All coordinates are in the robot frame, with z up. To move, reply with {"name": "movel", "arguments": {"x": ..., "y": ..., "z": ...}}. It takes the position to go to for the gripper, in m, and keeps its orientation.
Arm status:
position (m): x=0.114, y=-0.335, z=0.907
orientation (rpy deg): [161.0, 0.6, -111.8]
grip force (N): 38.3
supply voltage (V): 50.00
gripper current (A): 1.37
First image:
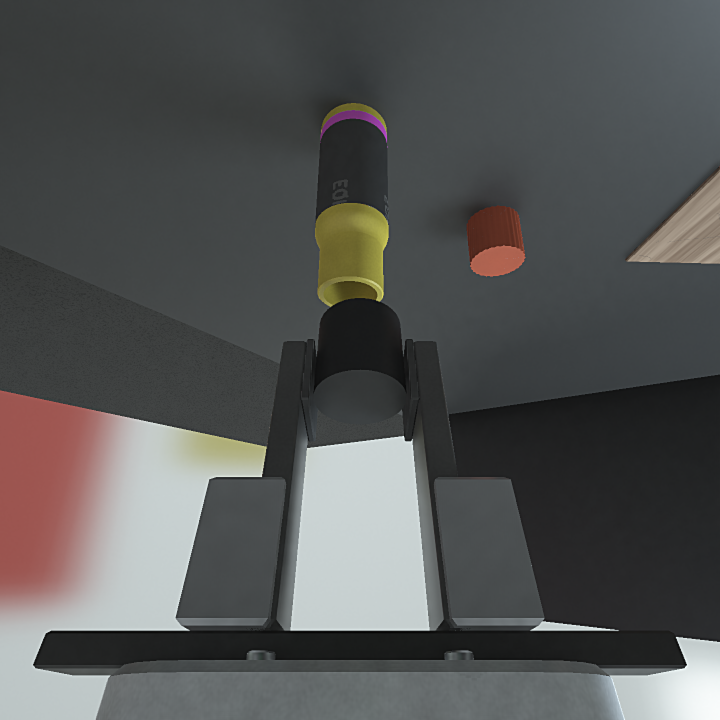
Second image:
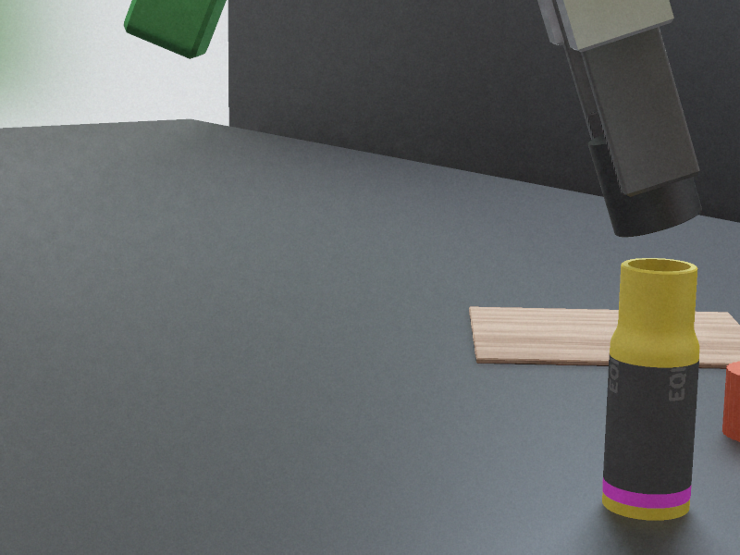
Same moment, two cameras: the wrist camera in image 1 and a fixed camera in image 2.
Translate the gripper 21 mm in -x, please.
{"name": "movel", "arguments": {"x": 0.093, "y": -0.335, "z": 0.907}}

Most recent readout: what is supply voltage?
50.00 V

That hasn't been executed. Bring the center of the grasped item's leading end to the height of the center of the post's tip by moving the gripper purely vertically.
{"name": "movel", "arguments": {"x": 0.114, "y": -0.335, "z": 0.894}}
